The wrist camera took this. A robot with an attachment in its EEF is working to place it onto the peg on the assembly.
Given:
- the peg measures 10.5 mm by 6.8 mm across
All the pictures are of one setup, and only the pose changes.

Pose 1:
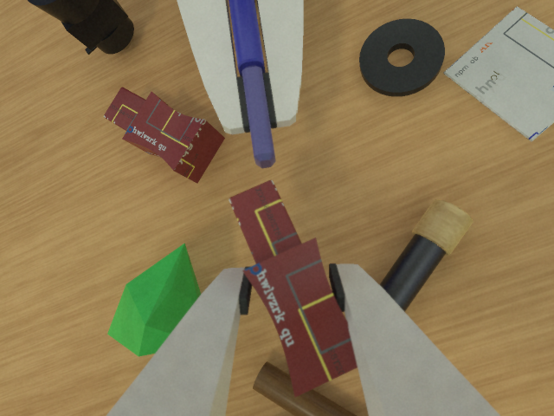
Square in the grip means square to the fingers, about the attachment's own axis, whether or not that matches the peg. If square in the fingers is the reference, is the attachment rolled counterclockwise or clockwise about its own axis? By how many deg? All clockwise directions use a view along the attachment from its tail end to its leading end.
counterclockwise, 0.2°

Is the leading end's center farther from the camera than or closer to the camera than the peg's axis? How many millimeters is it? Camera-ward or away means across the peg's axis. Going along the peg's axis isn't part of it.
farther, 2.7 mm

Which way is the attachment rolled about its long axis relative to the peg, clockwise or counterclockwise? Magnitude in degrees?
0.0°

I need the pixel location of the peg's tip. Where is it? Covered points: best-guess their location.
[265, 164]

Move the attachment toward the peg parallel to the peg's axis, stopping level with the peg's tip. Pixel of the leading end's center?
[249, 169]

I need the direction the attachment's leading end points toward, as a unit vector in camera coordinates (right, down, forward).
[-0.41, -0.88, 0.23]

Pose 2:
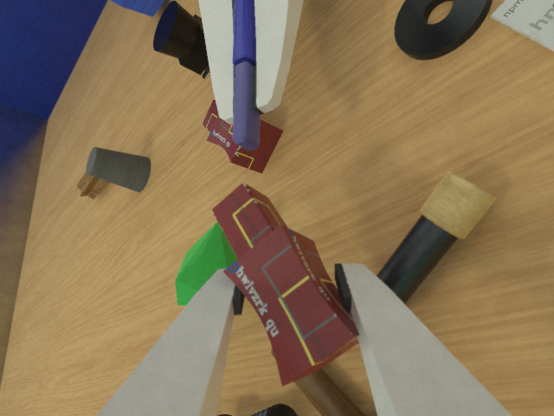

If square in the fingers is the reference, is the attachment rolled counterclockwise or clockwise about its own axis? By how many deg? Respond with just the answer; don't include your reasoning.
counterclockwise, 26.5°

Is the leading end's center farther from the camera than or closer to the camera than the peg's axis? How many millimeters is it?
closer, 1.8 mm

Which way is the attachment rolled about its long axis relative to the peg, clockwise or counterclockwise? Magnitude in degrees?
clockwise, 7.6°

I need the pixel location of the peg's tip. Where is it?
[246, 146]

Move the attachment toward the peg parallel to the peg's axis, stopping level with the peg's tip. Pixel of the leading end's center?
[242, 144]

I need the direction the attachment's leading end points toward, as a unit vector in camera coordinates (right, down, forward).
[-0.49, -0.74, 0.46]

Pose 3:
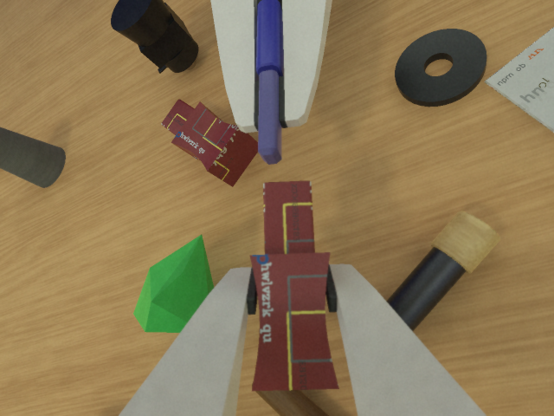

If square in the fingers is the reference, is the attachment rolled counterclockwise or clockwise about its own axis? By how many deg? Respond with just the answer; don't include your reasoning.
0.0°

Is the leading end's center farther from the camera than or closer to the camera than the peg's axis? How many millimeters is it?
closer, 1.5 mm

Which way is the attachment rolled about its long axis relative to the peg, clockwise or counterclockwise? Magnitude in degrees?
clockwise, 11.1°

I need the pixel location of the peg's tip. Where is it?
[270, 159]

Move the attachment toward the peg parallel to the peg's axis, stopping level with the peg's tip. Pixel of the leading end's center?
[286, 157]

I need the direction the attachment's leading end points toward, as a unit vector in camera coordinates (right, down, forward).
[-0.03, -0.97, 0.22]

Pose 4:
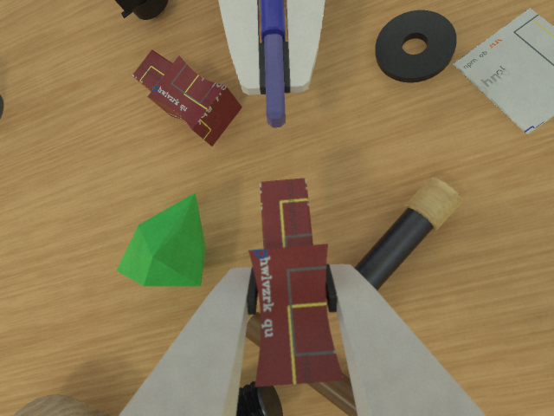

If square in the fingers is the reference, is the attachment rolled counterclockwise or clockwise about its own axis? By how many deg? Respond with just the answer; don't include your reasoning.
counterclockwise, 0.9°

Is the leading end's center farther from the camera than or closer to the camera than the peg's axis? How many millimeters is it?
closer, 3.8 mm

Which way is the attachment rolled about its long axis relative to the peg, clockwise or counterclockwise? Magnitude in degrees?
counterclockwise, 0.8°

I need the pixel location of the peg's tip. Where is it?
[276, 123]

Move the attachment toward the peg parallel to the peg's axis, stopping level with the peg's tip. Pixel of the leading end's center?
[281, 118]

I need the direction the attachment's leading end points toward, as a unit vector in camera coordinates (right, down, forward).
[-0.07, -0.95, 0.31]

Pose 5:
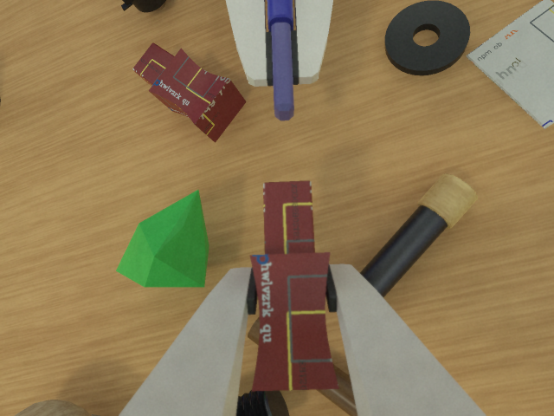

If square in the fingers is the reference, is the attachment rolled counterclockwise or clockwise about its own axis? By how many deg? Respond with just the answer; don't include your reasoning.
0.0°

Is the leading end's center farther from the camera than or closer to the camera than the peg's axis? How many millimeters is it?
0.0 mm

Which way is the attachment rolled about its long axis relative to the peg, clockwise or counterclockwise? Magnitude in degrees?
0.0°

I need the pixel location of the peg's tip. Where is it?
[284, 115]

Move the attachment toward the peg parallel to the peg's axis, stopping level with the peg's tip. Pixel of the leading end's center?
[284, 115]

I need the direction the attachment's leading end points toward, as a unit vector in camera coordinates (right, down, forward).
[-0.03, -0.97, 0.22]

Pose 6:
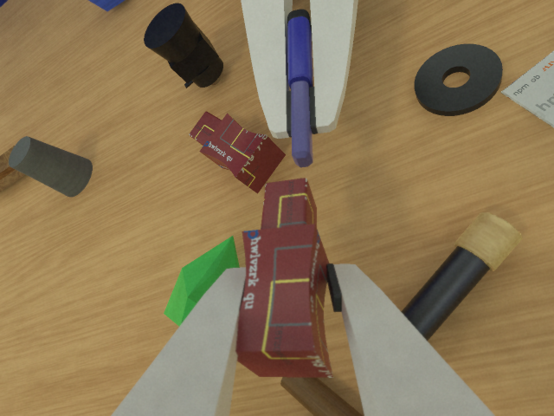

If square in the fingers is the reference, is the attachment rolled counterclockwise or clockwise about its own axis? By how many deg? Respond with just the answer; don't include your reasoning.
counterclockwise, 13.4°

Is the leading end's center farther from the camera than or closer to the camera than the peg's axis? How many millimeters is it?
farther, 1.6 mm

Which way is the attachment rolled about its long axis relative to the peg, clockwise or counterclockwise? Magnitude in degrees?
counterclockwise, 2.4°

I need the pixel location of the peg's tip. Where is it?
[302, 162]

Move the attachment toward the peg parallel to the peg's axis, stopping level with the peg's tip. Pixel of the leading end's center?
[291, 165]

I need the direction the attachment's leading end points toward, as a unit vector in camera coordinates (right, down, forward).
[0.07, -0.80, 0.59]

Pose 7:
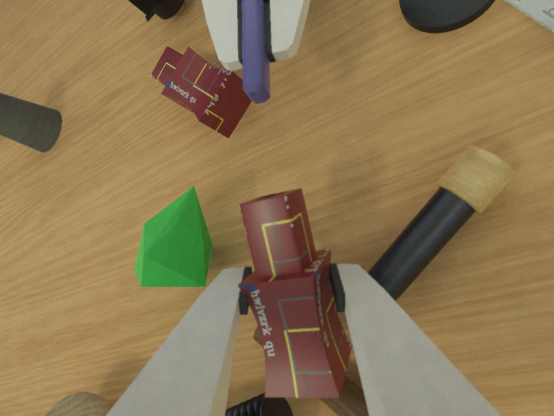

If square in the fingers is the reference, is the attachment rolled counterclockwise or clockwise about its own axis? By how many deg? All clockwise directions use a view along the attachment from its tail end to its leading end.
counterclockwise, 17.7°

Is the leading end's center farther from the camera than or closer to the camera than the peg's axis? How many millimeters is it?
farther, 4.2 mm

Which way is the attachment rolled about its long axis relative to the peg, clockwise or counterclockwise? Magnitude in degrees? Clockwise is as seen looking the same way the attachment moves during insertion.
counterclockwise, 5.4°

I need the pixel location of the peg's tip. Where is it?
[257, 97]

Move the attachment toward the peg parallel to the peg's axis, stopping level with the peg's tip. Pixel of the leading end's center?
[269, 104]

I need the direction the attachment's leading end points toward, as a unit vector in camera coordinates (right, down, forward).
[-0.22, -0.97, -0.09]

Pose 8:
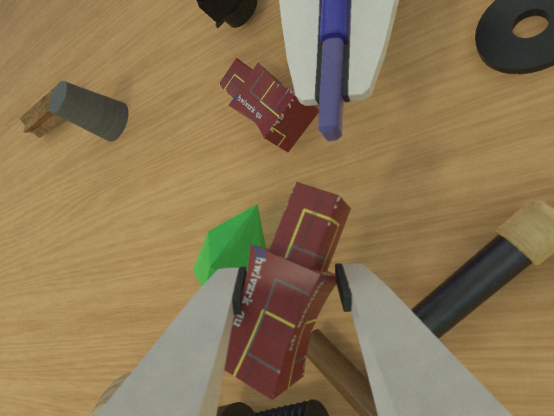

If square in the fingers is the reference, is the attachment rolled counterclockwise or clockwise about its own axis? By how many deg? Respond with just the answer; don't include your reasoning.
counterclockwise, 21.3°

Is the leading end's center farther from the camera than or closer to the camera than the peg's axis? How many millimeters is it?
closer, 2.8 mm

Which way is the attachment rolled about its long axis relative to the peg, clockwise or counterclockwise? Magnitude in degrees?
counterclockwise, 1.4°

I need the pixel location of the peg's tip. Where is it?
[330, 137]

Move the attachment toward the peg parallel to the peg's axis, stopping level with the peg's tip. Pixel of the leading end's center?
[328, 133]

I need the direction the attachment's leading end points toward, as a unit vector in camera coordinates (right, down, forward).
[0.37, -0.93, 0.05]
